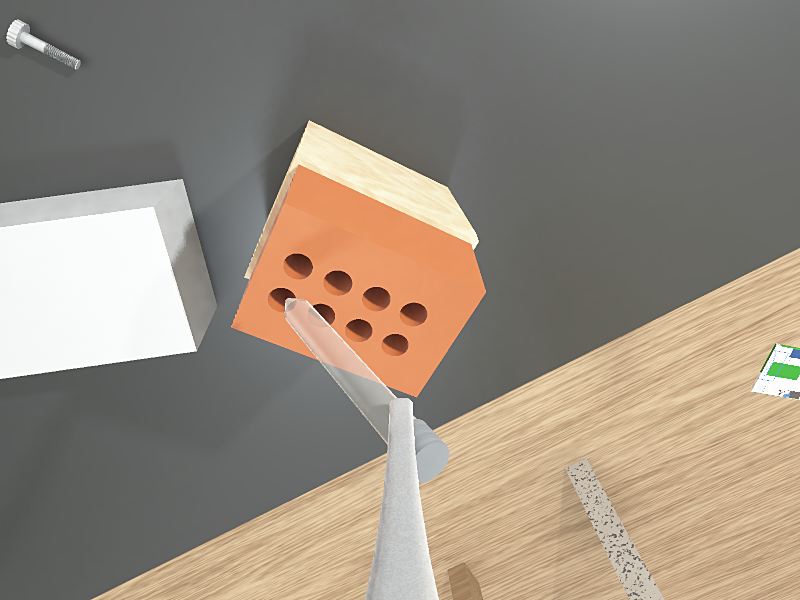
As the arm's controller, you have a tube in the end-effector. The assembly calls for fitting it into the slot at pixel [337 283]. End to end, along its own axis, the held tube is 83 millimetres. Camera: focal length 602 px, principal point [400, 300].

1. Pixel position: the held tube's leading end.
[288, 301]
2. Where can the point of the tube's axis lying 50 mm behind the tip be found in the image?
[359, 382]
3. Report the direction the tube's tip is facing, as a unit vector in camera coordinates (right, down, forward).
[-0.51, -0.42, 0.75]
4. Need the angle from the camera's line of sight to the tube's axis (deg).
34°
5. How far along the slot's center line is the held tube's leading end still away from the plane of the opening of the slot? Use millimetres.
17 mm
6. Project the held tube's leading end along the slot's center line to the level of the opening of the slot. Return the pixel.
[294, 276]
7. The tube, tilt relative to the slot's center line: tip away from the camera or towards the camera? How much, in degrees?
away, 8°
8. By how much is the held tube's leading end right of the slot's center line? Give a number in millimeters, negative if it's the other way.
-15
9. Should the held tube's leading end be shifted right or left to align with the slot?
right
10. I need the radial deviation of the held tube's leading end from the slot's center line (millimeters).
15 mm
